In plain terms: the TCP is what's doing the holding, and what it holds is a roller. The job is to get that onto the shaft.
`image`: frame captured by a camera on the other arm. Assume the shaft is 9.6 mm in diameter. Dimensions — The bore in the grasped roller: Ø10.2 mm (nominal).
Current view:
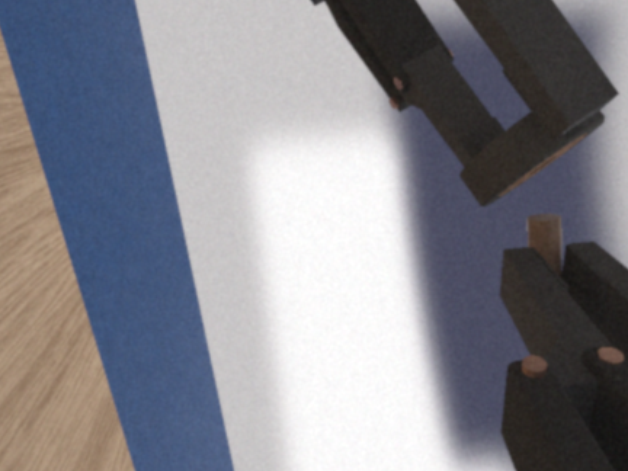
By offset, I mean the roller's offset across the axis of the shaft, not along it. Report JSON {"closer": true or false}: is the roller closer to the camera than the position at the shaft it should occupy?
{"closer": false}
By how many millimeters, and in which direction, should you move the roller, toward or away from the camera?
5 mm toward the camera
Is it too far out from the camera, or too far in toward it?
Too far out from the camera, 5 mm.
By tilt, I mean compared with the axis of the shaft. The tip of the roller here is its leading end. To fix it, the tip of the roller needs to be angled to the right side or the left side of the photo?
It needs to be angled to the left side.
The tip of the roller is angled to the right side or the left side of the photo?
It is angled to the right side.
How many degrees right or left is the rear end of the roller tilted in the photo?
34° left.
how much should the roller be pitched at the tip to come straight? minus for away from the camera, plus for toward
-10°
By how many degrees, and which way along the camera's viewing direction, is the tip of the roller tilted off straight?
10° toward the camera
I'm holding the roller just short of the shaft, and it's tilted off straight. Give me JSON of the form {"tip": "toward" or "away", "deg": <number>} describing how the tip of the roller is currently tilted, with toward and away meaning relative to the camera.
{"tip": "toward", "deg": 10}
